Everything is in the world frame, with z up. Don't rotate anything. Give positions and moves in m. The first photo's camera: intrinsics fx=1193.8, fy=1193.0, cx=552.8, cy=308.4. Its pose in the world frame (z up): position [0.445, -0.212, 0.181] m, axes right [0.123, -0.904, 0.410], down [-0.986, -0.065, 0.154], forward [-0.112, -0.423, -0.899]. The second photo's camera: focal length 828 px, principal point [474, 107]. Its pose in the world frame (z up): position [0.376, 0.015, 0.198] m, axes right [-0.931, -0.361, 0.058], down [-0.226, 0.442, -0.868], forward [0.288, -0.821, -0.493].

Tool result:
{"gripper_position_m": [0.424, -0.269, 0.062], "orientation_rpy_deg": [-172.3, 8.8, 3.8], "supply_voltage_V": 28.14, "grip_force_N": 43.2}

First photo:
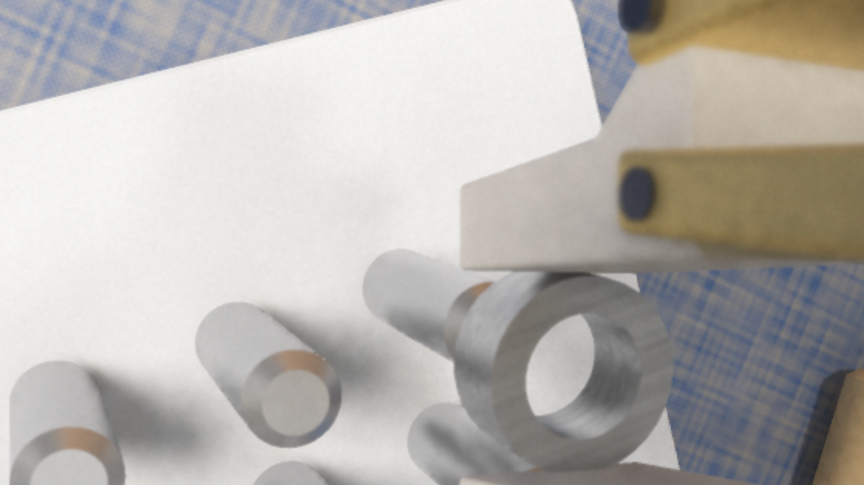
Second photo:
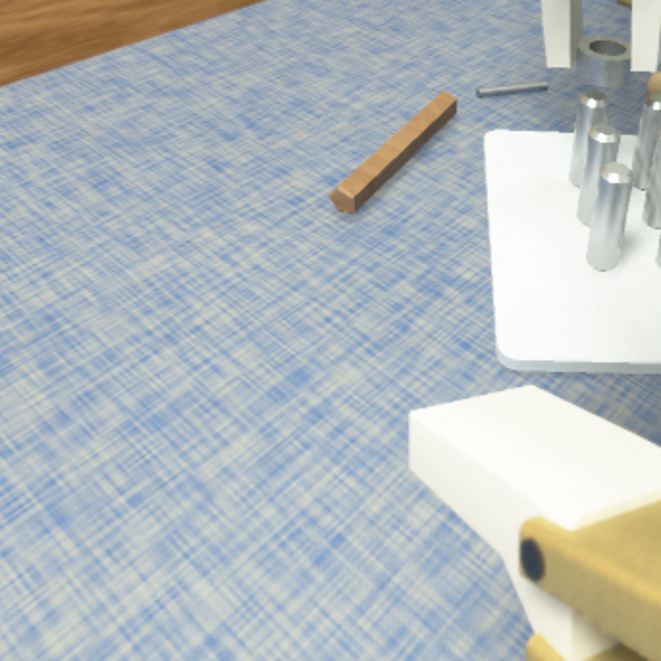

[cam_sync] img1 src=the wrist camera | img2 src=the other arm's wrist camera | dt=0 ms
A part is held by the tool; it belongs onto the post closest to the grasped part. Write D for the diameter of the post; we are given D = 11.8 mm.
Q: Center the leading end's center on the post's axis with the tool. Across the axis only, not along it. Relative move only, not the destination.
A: [0.002, 0.003, 0.000]
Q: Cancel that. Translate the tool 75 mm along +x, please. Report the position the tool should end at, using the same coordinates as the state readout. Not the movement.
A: [0.499, -0.269, 0.062]
